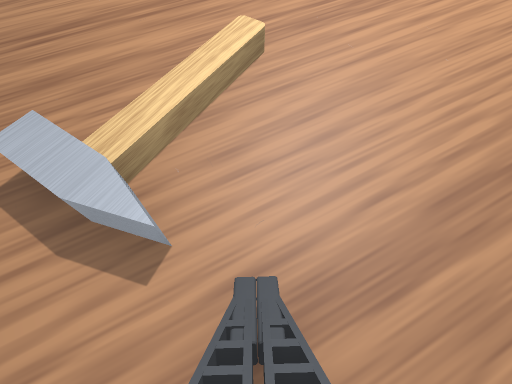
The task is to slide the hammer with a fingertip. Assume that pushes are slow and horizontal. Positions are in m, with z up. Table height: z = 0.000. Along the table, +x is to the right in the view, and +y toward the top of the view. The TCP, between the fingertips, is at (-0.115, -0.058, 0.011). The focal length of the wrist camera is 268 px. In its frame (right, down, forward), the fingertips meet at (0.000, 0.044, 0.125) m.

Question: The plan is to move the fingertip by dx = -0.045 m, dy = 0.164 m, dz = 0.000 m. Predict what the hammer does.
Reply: It slides, and turns counterclockwise by about 15° (seen from above).
